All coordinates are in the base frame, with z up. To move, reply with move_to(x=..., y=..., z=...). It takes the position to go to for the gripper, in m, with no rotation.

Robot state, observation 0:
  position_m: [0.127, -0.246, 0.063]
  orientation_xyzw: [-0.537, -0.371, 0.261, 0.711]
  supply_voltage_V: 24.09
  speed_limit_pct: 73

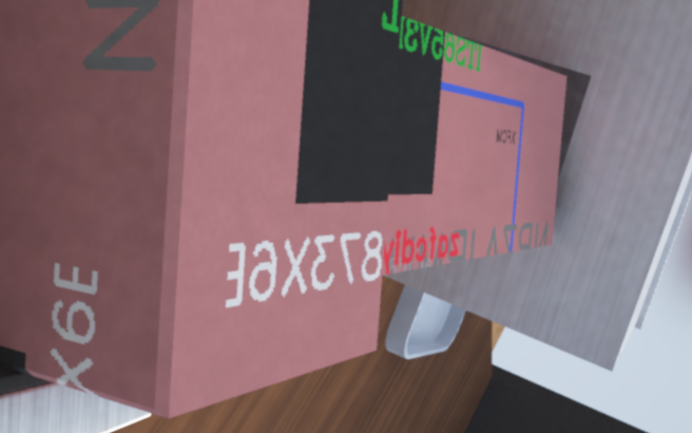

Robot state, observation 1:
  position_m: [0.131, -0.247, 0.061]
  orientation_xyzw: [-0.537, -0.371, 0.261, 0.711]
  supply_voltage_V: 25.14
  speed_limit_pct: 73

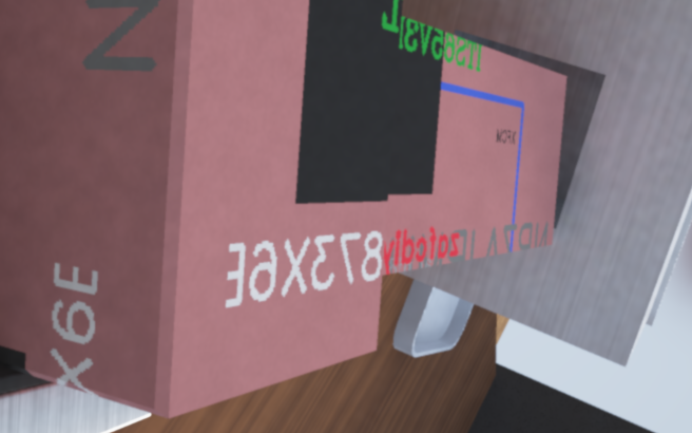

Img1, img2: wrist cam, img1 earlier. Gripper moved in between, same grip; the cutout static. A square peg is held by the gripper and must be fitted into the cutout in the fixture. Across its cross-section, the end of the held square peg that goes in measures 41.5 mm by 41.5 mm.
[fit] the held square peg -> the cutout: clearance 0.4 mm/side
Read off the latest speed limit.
73%
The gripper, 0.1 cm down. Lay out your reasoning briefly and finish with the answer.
Now at [0.131, -0.247, 0.061]
Move by [0.000, 0.000, -0.001]
x: 0.131 + 0.000 = 0.131
y: -0.247 + 0.000 = -0.247
z: 0.061 - 0.001 = 0.060
So: move_to(x=0.131, y=-0.247, z=0.060)
